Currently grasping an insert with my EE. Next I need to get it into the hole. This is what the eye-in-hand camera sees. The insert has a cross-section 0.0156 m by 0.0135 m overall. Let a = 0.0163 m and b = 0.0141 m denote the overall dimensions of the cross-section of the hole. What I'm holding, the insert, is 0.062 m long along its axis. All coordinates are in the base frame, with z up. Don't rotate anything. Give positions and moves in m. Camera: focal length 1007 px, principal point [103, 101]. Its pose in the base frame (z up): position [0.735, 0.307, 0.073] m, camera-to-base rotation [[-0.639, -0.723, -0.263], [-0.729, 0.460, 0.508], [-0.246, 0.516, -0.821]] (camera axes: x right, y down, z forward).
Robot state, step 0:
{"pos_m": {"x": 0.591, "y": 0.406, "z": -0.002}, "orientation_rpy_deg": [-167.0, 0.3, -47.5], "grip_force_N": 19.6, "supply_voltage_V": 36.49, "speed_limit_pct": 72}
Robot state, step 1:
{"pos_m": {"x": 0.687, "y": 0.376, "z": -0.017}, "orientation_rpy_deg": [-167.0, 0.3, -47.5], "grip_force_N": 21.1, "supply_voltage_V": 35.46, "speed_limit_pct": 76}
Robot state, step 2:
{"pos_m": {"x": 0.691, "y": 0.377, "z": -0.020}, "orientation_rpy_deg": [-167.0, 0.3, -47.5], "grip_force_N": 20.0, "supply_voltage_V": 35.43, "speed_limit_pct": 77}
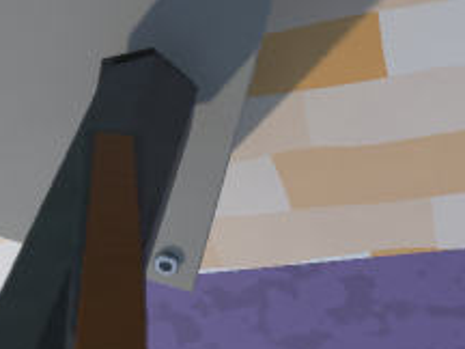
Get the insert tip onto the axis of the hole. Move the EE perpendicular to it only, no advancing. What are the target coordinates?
{"x": 0.691, "y": 0.379, "z": -0.020}

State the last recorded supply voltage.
35.43 V

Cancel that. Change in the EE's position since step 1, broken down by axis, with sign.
{"x": 0.004, "y": 0.001, "z": -0.003}
